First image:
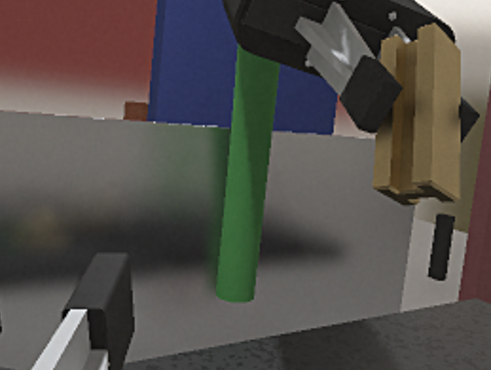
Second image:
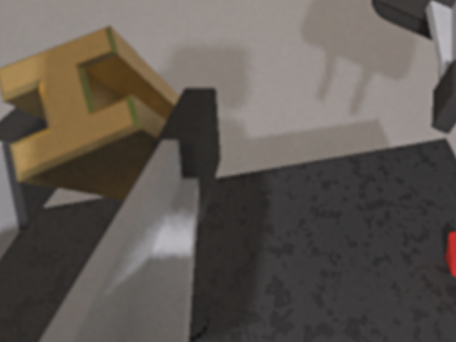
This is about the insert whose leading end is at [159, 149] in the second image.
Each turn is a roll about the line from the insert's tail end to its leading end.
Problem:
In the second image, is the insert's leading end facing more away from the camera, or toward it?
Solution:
away

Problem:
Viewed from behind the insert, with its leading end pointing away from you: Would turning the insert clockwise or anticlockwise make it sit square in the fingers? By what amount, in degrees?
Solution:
clockwise, 23.6°

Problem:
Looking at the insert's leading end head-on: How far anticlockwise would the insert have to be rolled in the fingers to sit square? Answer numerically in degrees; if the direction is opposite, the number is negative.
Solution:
23.6
